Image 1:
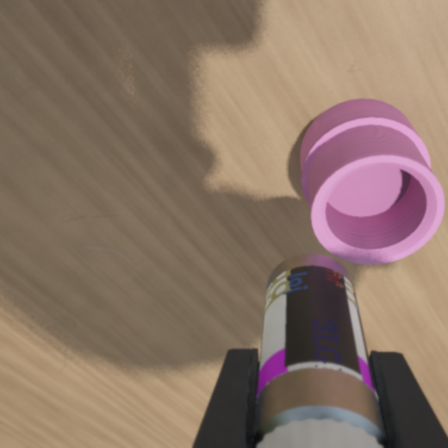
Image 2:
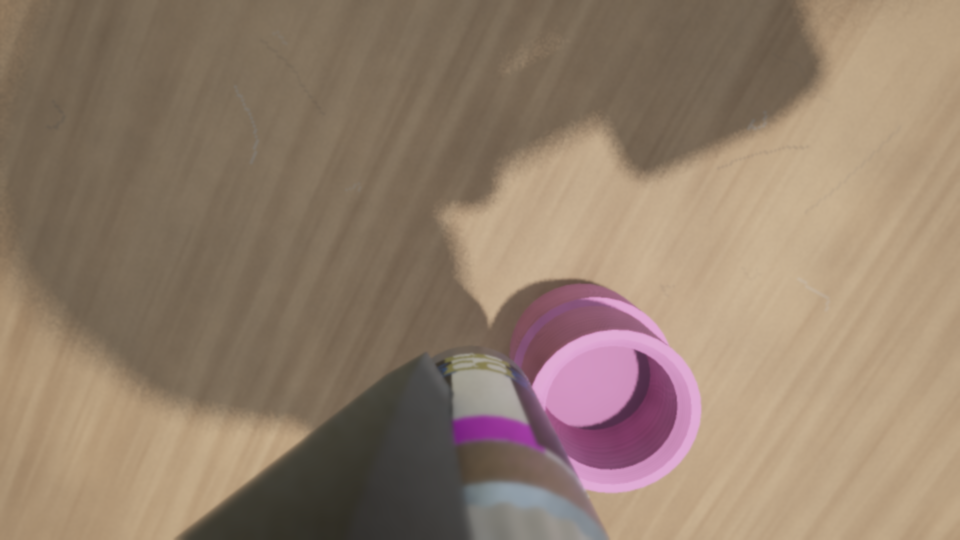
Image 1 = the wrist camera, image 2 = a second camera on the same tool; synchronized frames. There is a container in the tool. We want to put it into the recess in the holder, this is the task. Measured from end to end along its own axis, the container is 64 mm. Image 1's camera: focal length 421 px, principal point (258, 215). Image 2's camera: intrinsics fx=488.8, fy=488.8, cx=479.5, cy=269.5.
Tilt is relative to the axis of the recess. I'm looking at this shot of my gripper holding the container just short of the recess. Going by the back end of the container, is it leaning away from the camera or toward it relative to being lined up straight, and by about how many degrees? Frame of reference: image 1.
Toward the camera, 6°
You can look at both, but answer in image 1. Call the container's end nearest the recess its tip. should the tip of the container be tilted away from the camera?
no
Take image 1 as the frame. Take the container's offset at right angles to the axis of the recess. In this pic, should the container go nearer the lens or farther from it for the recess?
Nearer
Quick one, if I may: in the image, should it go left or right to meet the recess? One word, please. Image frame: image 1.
right
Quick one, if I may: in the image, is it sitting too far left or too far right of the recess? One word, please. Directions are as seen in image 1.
left
